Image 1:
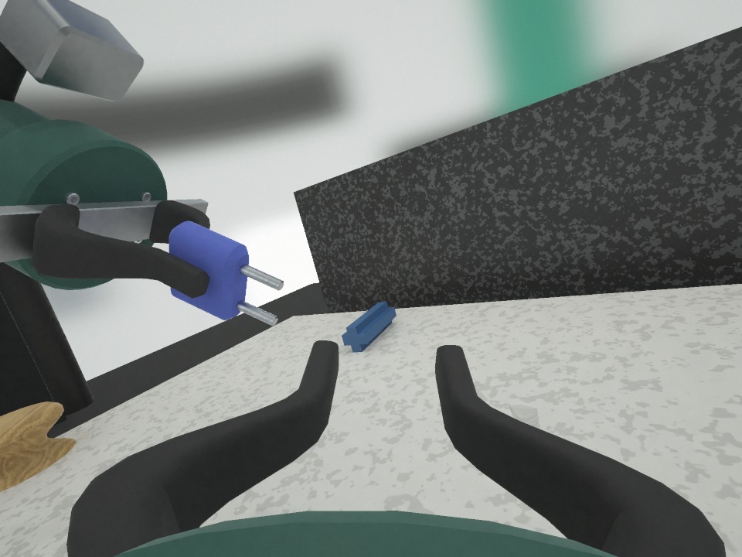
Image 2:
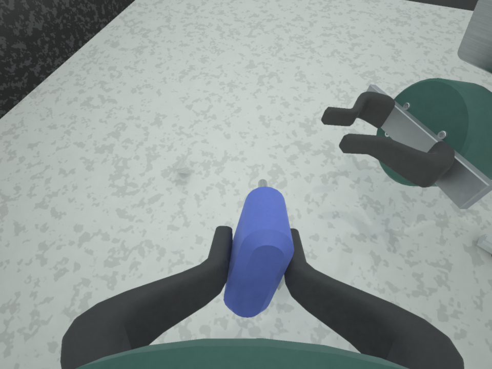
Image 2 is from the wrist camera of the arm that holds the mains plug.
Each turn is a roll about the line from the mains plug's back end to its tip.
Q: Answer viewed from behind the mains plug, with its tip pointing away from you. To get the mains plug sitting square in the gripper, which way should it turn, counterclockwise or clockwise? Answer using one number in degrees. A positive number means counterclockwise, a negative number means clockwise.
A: 14.7
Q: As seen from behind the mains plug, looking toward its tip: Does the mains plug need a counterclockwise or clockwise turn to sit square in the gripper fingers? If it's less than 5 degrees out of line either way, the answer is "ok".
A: Counterclockwise
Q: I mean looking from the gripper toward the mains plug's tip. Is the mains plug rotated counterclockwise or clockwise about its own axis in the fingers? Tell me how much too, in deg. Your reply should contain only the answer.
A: Clockwise, 14.7 degrees
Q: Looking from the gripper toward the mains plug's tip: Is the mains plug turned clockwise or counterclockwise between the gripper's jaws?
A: Clockwise
